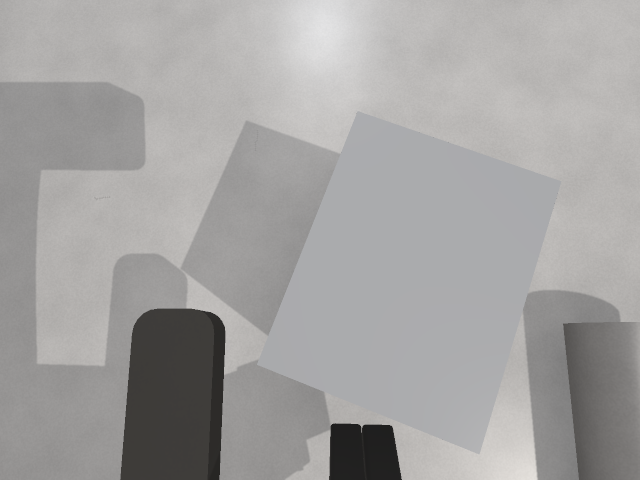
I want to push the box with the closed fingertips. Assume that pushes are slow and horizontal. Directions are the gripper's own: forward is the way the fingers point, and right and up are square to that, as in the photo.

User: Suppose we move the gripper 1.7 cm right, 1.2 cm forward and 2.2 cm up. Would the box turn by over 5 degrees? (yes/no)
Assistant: yes

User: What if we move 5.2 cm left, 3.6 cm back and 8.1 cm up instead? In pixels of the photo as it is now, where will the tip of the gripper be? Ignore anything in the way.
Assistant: (95, 226)
